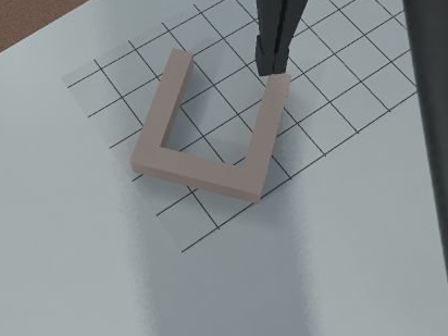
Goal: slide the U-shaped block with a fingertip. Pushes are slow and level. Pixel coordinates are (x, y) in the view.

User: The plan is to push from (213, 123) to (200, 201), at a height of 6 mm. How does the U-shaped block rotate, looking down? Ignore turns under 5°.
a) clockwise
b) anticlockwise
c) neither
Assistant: c
